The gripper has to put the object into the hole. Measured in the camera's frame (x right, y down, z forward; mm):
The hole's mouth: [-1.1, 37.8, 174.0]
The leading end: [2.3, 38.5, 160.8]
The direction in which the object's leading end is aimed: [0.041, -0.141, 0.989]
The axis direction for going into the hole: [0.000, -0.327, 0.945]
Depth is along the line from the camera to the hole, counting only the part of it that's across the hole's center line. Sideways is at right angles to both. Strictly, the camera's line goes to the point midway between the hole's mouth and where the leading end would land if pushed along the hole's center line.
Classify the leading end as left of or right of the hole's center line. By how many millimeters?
3.4 mm right

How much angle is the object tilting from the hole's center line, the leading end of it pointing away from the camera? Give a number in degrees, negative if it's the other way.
11

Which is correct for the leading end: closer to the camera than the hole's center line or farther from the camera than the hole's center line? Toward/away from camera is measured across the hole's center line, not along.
closer

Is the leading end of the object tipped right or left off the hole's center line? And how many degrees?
2° right
